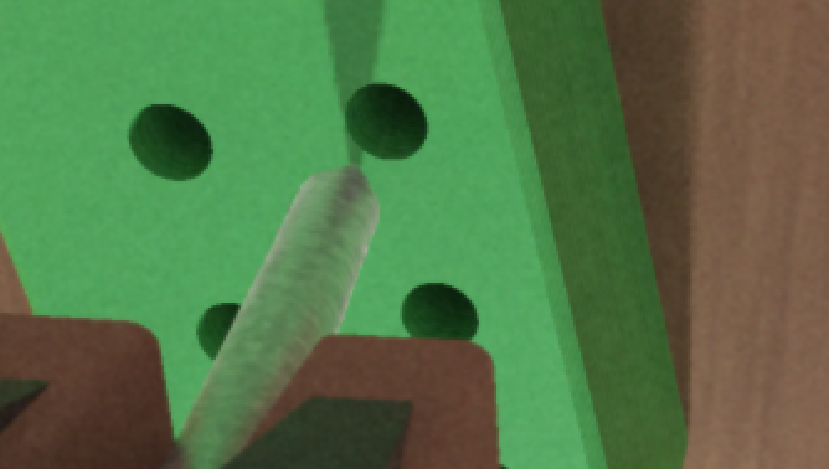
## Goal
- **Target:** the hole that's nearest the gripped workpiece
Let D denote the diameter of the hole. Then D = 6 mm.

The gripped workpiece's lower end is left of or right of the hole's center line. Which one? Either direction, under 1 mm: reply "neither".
Left

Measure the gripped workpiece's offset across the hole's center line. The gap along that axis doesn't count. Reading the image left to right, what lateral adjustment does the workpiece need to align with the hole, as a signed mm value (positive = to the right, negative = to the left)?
+3 mm

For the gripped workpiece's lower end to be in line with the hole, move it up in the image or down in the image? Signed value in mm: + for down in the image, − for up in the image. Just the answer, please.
-3

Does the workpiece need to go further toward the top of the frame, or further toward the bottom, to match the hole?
Further toward the top

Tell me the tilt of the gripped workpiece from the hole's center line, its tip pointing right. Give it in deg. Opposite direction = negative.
-7

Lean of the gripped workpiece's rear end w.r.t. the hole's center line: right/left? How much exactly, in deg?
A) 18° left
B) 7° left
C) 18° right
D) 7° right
D
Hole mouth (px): (386, 122)
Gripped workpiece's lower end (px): (355, 168)
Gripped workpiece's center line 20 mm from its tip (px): (311, 270)
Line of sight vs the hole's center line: 24°
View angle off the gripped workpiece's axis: 21°
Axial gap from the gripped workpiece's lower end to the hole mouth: 0 mm
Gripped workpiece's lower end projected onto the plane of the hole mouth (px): (355, 167)
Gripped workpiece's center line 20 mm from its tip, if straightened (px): (269, 270)
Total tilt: 7°
